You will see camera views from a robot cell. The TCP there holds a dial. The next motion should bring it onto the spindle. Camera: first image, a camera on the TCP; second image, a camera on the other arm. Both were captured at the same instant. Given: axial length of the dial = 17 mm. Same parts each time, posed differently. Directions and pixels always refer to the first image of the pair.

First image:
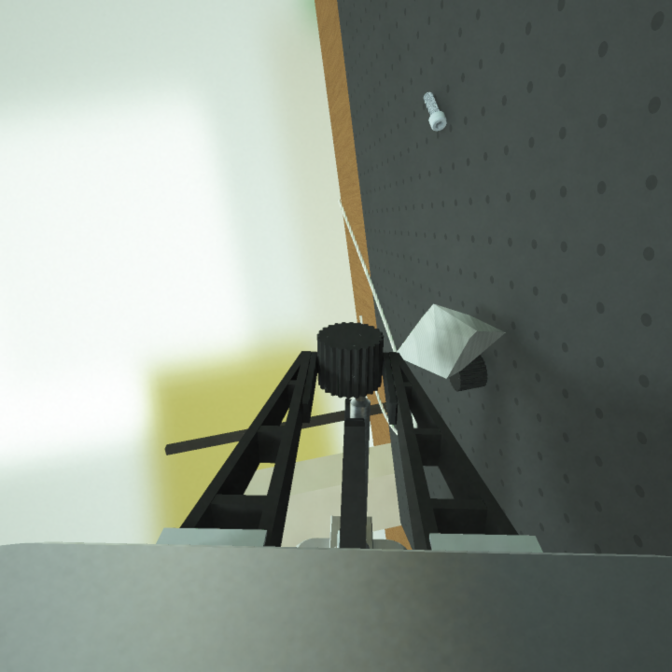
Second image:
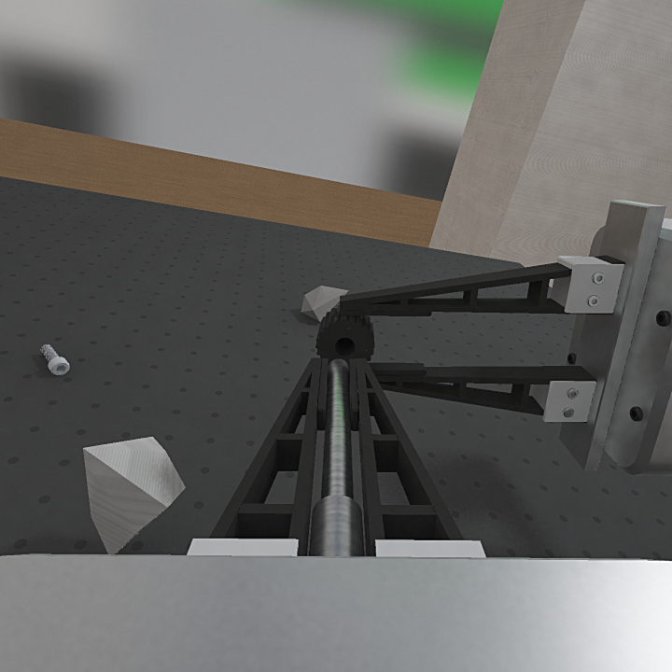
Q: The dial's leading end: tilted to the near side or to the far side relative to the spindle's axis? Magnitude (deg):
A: Far side, 2.5°

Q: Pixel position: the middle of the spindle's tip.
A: (360, 398)

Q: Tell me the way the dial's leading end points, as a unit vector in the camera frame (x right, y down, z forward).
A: [0.00, 0.91, 0.42]

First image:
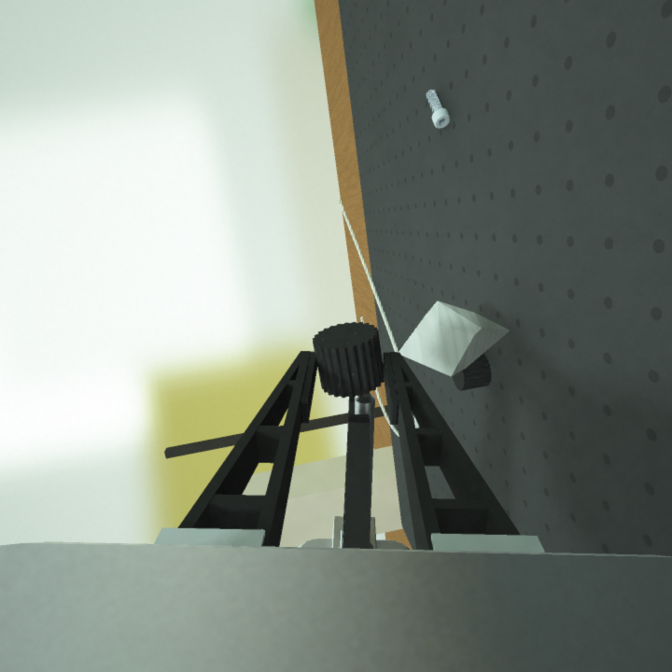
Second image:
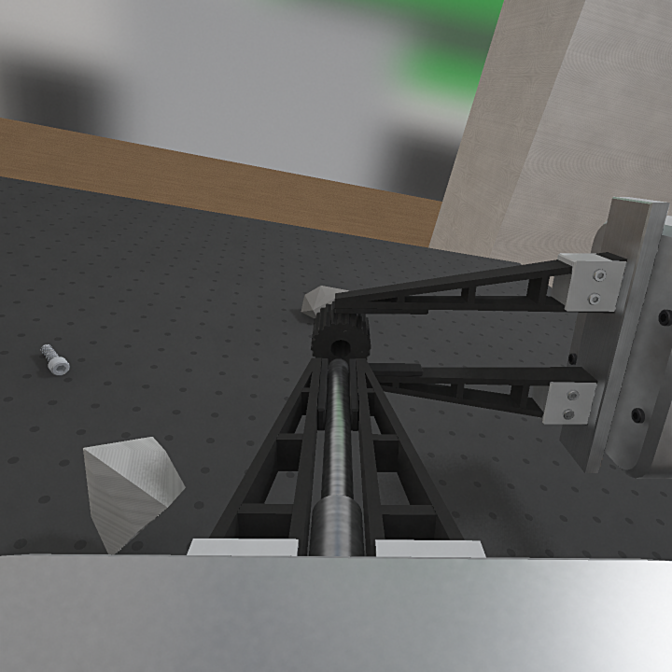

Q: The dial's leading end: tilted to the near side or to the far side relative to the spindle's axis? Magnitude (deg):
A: Far side, 0.8°

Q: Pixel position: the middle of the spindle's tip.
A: (365, 394)

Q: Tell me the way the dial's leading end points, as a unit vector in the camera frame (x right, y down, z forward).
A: [0.16, 0.91, 0.38]

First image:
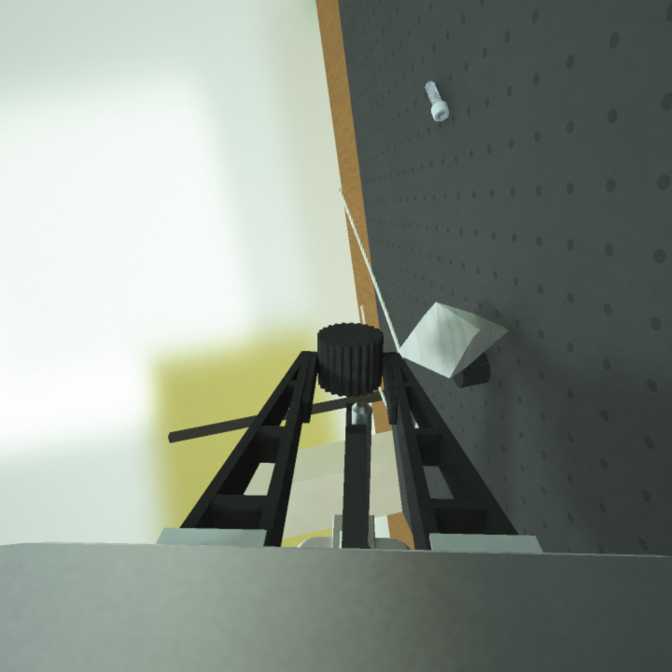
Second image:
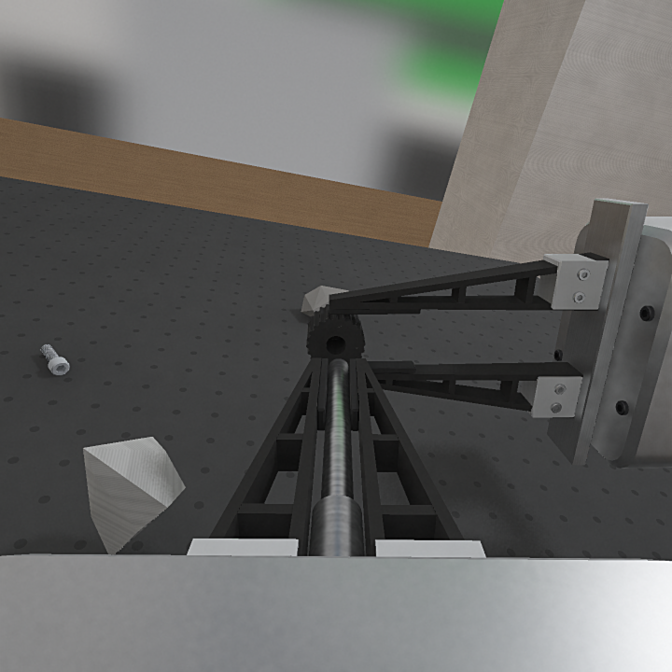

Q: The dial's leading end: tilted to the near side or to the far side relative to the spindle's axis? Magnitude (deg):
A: Near side, 2.2°

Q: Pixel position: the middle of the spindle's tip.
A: (362, 404)

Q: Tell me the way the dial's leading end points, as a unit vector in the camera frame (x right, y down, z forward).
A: [0.00, 0.93, 0.38]

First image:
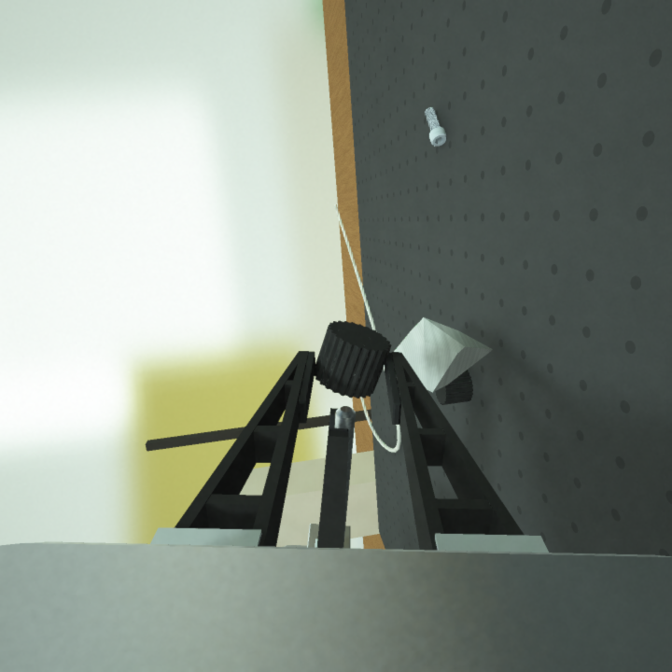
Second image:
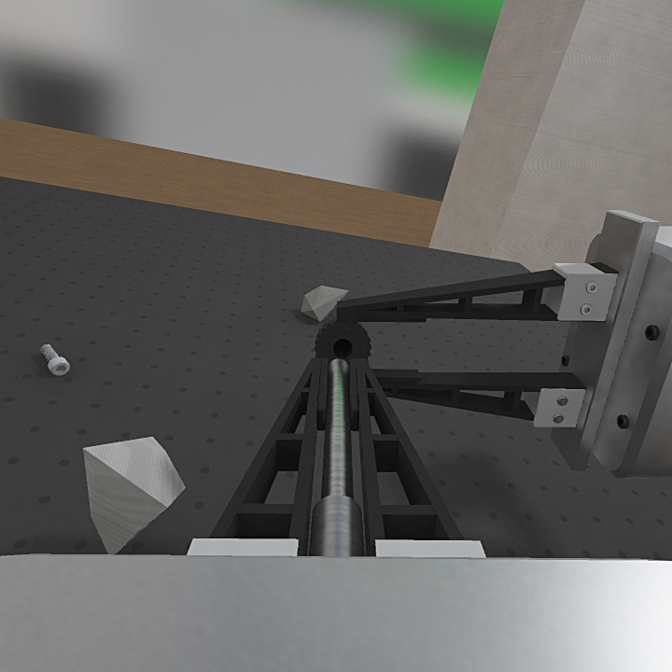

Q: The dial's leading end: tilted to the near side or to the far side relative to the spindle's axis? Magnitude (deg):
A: Near side, 1.3°

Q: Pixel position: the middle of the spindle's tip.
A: (346, 408)

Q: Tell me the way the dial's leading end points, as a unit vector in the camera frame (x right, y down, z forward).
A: [-0.31, 0.89, 0.35]

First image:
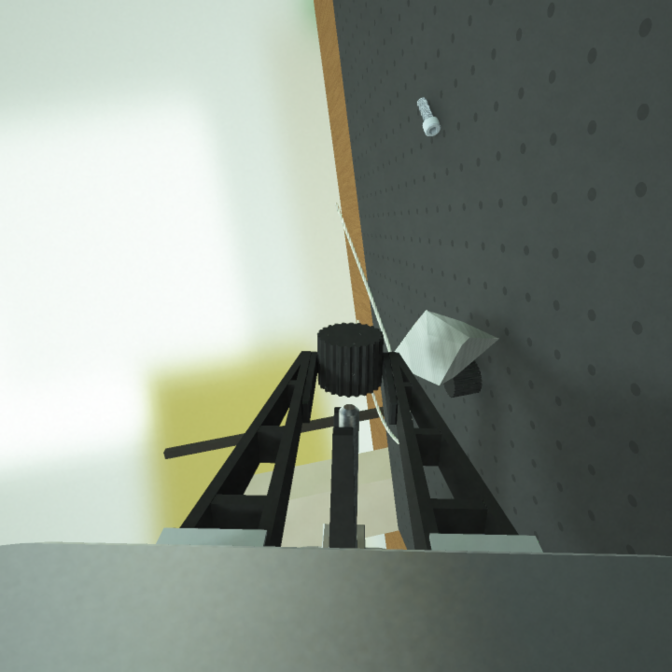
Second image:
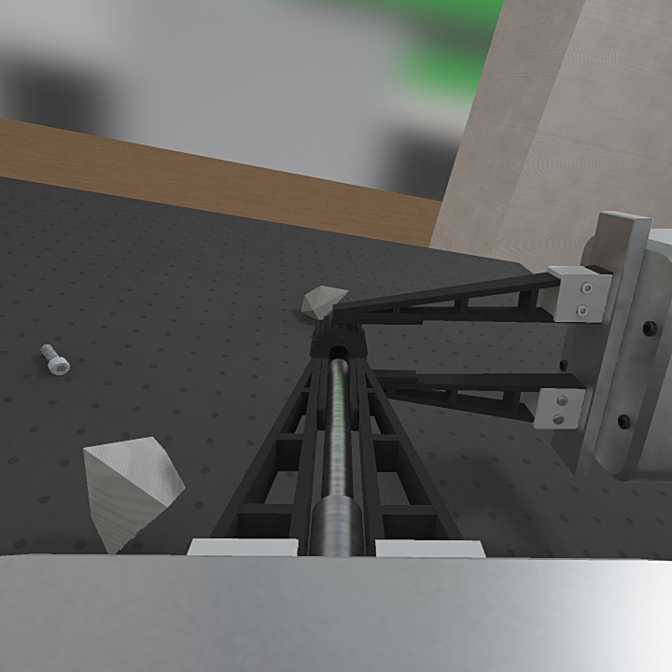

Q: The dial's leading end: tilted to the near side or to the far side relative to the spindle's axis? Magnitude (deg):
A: 0.0°

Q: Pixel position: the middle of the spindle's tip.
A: (349, 406)

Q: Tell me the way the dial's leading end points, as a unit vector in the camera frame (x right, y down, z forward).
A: [0.00, 0.93, 0.38]

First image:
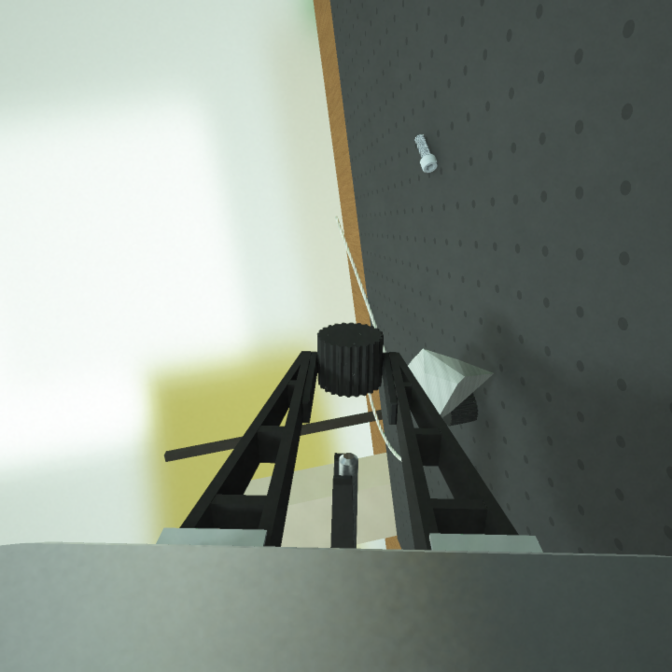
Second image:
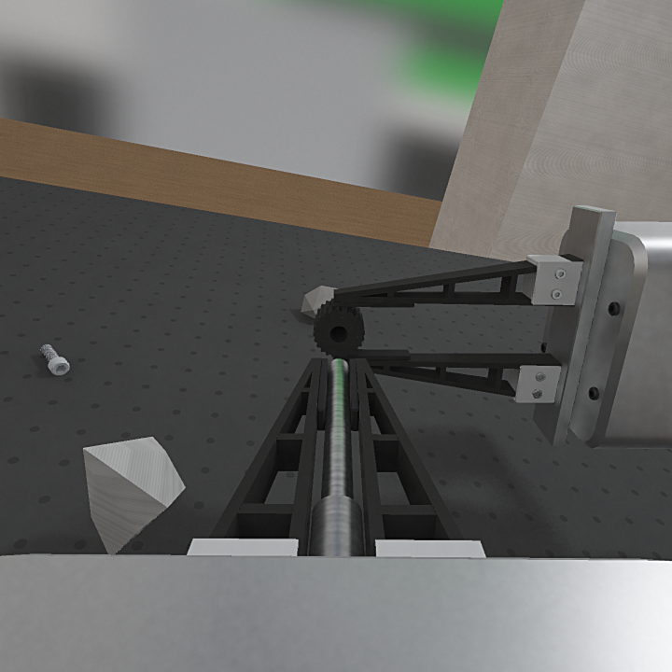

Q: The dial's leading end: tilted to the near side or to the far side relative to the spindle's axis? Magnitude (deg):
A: 0.0°

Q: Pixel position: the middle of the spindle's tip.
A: (348, 455)

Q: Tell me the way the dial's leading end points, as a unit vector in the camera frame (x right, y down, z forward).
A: [0.00, 0.93, 0.38]
